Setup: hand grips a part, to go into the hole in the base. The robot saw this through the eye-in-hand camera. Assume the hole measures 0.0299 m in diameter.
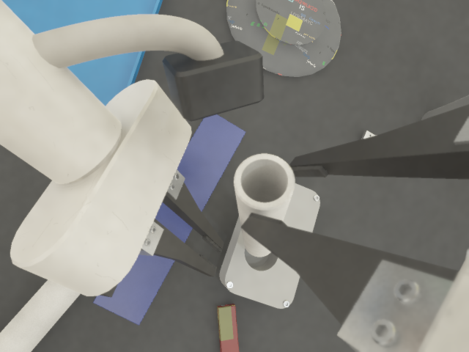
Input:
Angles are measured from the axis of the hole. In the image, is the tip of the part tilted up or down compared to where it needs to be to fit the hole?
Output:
down

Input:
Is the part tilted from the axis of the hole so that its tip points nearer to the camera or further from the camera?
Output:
further

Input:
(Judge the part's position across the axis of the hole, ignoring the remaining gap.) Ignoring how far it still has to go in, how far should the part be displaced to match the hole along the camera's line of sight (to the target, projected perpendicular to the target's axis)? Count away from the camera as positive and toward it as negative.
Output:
+8.8 mm

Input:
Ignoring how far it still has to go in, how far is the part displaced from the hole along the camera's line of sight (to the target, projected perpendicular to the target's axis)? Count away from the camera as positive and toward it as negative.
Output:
-8.8 mm
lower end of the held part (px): (259, 240)
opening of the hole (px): (261, 252)
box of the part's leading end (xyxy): [243, 225, 274, 256]
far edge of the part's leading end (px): (274, 243)
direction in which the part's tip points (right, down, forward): [0.06, 0.39, 0.92]
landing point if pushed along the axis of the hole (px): (254, 240)
